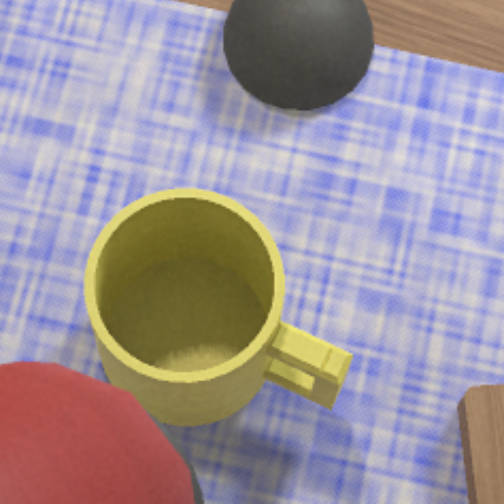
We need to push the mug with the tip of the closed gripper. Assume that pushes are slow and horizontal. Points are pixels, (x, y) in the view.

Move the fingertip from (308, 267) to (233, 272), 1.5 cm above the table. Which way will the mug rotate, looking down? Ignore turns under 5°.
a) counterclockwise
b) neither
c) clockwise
a

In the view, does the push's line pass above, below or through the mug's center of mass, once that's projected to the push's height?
Above it

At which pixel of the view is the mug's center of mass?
(202, 322)

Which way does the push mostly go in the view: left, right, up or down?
left
